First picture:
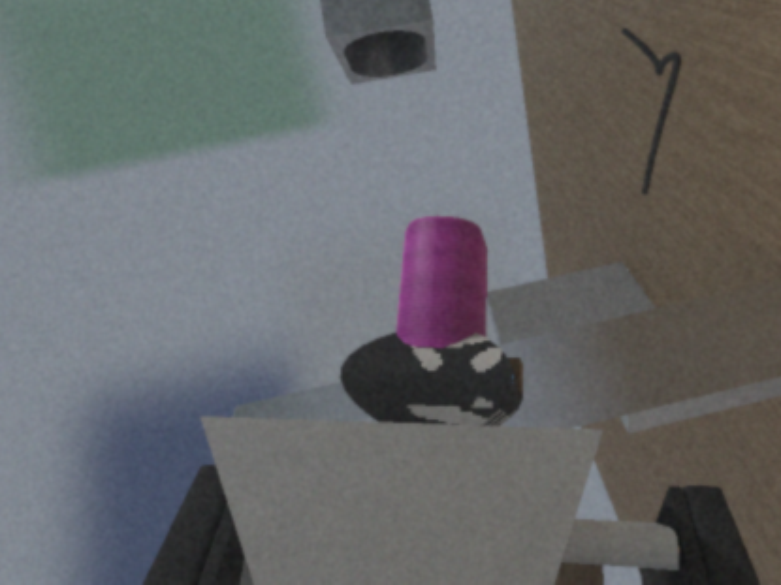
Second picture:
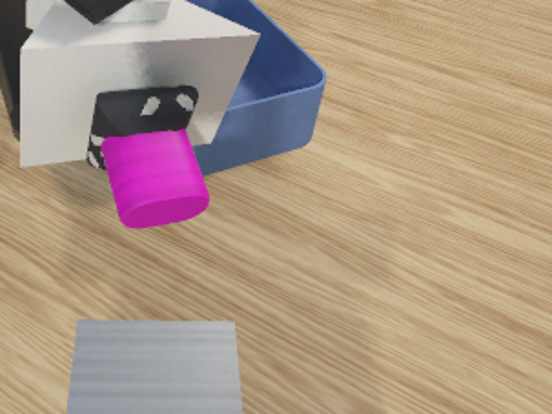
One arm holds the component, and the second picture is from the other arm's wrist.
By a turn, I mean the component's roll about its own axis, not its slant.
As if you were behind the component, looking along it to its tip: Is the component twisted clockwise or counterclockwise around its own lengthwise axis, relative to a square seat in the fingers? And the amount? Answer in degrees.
Counterclockwise, 8°
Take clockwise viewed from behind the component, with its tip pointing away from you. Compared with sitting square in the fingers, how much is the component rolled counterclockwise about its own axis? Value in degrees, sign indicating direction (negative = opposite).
8
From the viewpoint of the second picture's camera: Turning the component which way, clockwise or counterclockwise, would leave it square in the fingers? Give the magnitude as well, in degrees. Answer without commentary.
Counterclockwise, 8°
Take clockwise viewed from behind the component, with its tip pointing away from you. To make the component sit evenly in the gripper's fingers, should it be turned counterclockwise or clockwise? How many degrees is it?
Clockwise, 8°
